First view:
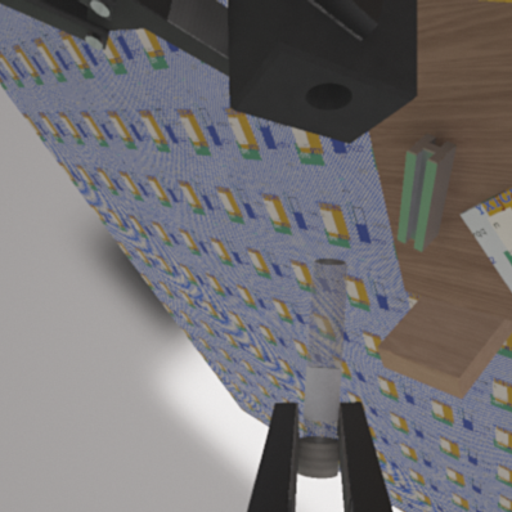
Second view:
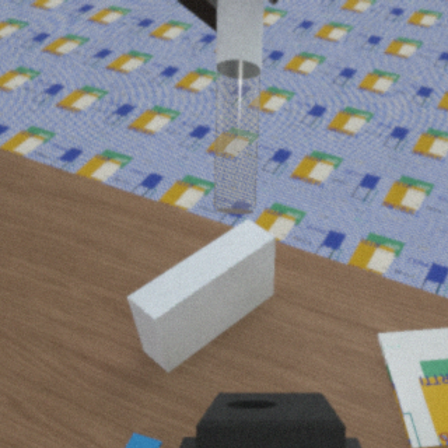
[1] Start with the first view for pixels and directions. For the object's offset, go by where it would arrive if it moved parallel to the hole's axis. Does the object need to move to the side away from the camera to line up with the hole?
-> Yes
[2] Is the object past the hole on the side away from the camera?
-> No
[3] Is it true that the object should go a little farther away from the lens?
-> Yes
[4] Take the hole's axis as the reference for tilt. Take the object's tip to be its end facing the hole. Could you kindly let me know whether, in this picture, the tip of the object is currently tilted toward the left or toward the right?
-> The tip is tilted toward the right.
